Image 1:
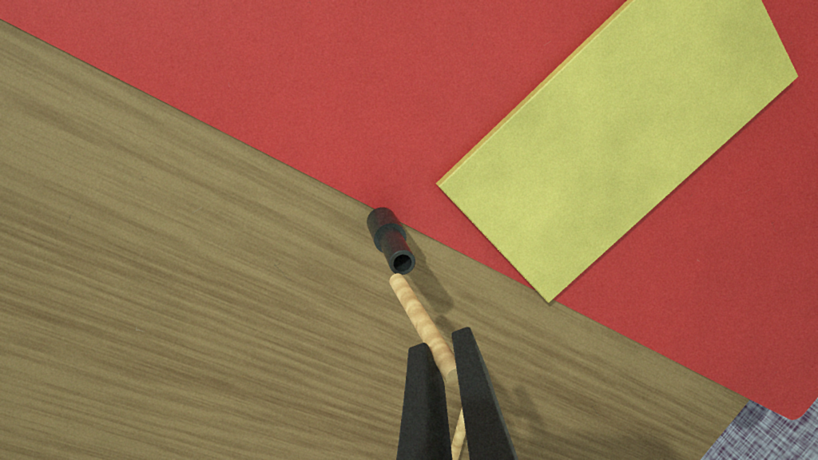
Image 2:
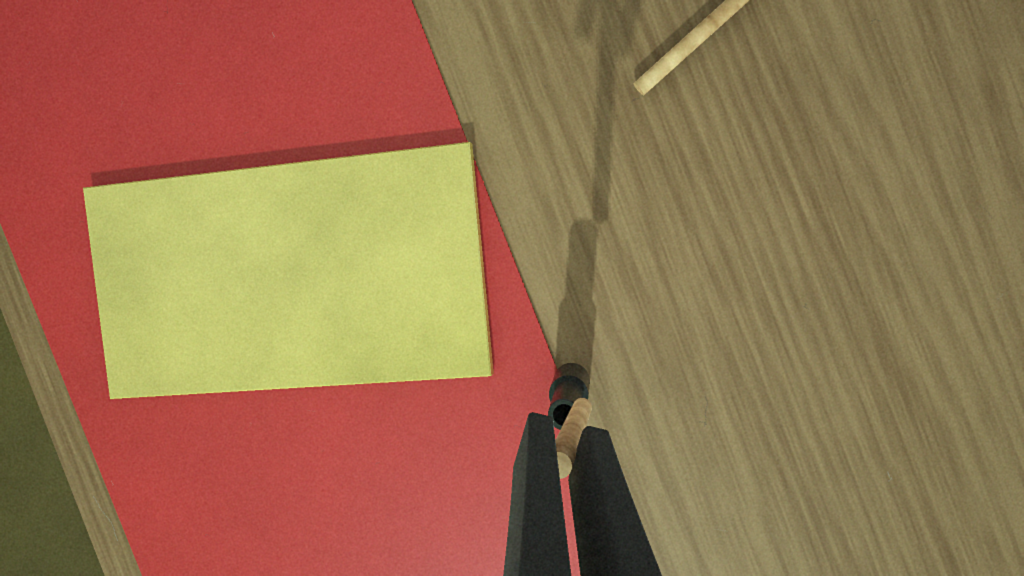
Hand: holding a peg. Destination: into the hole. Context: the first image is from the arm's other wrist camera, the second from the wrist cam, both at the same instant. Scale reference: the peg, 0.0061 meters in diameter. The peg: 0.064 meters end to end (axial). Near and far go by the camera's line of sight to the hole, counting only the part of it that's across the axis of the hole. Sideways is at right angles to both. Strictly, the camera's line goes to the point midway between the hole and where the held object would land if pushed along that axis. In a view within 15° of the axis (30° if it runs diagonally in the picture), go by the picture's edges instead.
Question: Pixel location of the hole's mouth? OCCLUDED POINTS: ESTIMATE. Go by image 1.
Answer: x=402, y=263
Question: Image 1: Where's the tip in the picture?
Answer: x=396, y=280
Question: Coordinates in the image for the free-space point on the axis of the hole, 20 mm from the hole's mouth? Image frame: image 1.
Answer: x=413, y=284
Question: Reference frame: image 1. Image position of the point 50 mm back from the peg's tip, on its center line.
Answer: x=439, y=350
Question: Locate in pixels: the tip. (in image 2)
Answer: x=582, y=407
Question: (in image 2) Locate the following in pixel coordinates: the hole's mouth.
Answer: x=564, y=415
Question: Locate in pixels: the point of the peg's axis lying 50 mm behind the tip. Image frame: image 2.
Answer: x=565, y=448
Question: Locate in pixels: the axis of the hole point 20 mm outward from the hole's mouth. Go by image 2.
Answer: x=559, y=433
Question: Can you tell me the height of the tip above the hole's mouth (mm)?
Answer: 2.1 mm
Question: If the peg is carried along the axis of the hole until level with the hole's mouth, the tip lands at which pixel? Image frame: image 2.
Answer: x=582, y=405
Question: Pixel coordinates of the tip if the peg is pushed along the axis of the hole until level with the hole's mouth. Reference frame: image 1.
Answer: x=395, y=278
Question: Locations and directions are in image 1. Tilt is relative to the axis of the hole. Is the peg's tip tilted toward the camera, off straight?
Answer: Yes.
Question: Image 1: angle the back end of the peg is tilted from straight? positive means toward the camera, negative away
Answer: -2°
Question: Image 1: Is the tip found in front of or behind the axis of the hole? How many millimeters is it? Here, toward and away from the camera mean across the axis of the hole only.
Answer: behind, 4.9 mm
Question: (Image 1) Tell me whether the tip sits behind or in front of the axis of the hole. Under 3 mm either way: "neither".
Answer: behind
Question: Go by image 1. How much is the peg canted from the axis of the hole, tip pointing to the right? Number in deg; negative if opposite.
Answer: -4
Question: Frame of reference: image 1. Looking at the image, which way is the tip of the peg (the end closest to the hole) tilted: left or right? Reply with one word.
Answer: left
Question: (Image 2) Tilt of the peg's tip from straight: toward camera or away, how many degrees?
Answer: Away, 3°
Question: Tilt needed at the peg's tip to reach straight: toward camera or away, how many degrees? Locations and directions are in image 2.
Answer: Toward, 3°
